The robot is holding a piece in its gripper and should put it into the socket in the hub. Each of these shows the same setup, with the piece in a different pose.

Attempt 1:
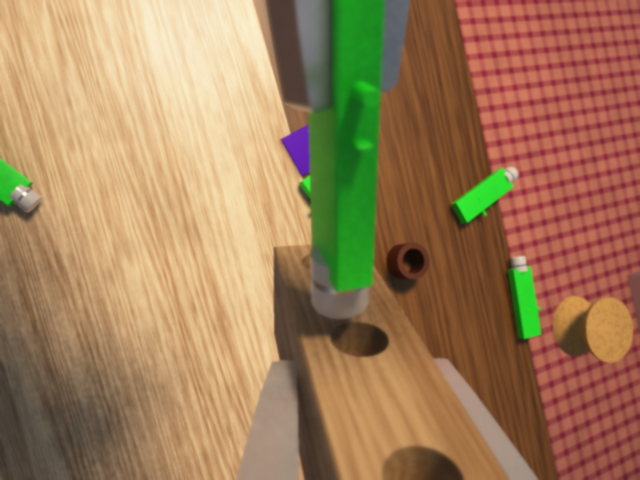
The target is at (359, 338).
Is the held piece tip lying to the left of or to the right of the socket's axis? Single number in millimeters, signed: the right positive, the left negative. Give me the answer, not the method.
-5.2
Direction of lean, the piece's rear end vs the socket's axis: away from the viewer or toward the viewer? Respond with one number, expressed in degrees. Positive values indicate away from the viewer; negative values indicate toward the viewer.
-4
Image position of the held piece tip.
(339, 302)

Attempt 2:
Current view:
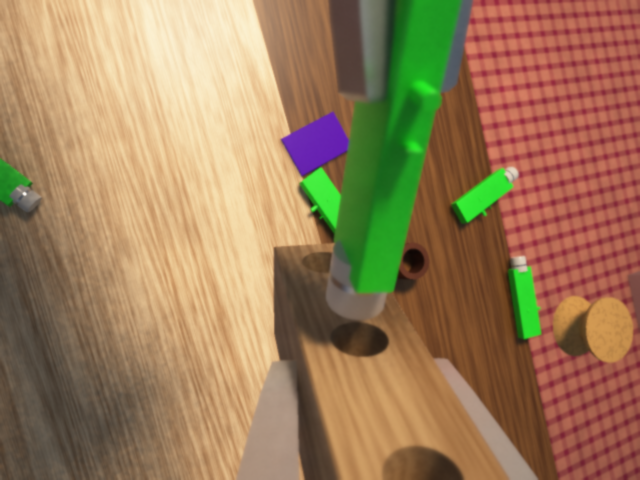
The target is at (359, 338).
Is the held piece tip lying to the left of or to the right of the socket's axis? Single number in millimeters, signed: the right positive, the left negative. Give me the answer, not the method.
-1.8
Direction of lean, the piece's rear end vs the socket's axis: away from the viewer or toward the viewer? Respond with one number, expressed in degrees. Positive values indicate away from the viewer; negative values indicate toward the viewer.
-5
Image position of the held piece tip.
(354, 301)

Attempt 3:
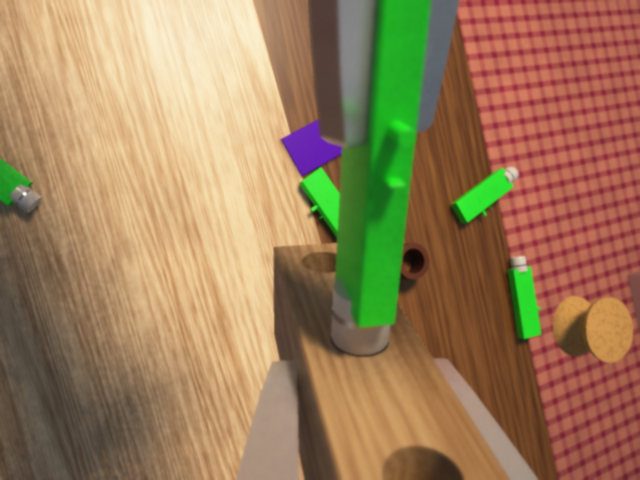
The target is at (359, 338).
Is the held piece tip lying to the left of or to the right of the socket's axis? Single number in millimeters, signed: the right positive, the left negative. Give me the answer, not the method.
0.0
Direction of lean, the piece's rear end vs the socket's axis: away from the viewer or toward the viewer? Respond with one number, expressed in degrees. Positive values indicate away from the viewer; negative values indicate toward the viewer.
0
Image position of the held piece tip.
(359, 338)

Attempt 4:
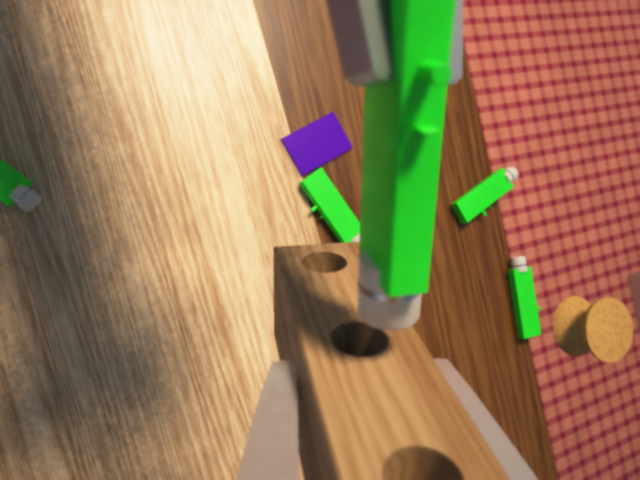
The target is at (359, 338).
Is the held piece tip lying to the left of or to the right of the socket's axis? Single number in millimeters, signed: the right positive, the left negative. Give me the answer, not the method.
5.8
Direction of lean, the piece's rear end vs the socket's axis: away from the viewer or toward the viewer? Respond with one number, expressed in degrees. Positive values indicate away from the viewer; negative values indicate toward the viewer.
1
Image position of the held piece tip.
(388, 313)

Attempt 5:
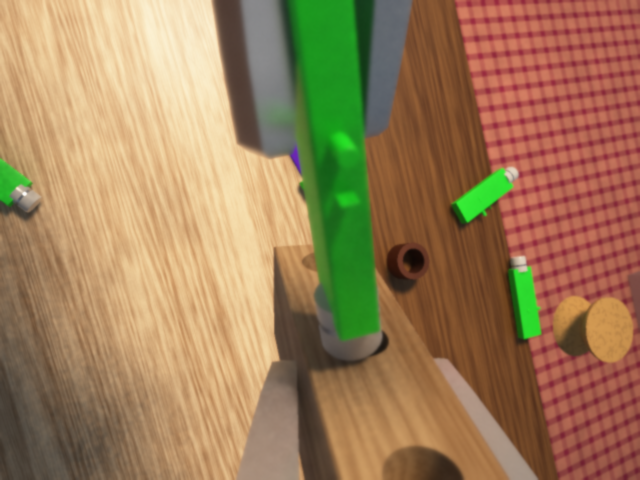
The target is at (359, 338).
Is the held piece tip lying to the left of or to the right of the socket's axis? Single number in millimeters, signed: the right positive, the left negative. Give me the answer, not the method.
-1.8
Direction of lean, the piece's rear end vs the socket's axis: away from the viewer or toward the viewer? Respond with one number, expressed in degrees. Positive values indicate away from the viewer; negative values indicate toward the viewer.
-10
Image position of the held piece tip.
(351, 338)

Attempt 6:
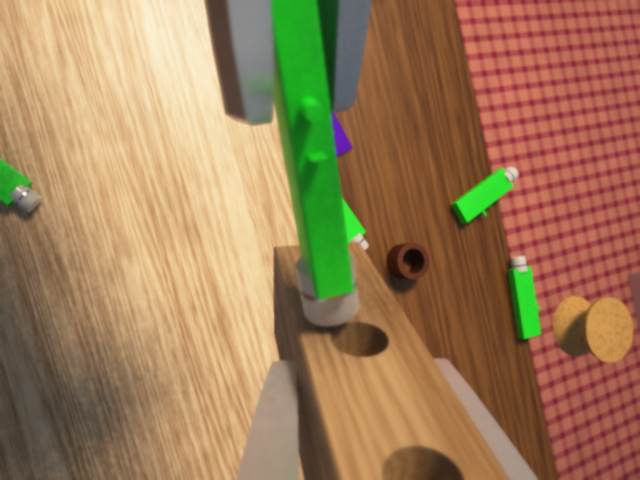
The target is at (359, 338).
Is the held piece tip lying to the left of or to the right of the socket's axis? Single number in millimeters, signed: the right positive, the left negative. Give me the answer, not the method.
-7.0
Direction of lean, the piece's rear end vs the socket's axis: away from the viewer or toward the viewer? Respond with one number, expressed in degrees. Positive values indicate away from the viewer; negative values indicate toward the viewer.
-2
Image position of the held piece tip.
(331, 310)

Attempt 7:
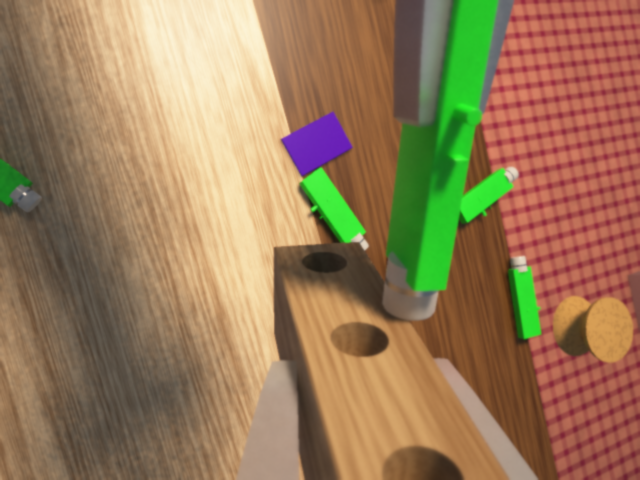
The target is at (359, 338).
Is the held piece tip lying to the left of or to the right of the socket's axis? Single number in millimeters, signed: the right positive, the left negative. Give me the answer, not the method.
10.9
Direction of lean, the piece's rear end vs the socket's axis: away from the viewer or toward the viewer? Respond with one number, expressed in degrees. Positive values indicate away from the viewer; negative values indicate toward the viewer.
2
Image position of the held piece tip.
(408, 307)

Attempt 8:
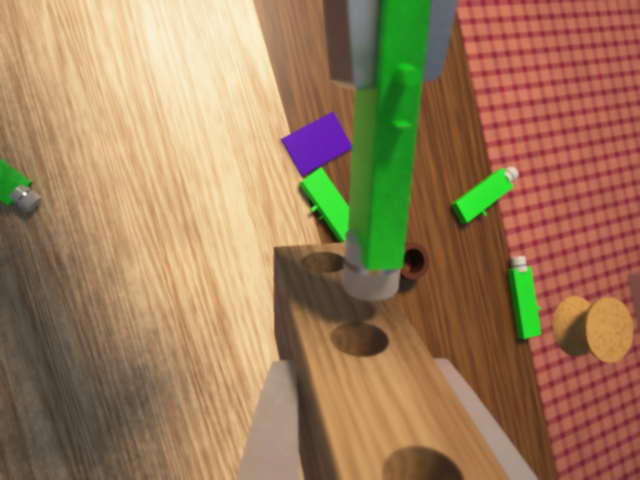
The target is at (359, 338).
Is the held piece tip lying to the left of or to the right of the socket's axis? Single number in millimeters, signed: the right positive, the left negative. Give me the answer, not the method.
1.5
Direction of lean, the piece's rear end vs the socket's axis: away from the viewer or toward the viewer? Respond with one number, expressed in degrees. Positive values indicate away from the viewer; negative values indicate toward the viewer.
-1
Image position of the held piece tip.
(370, 286)
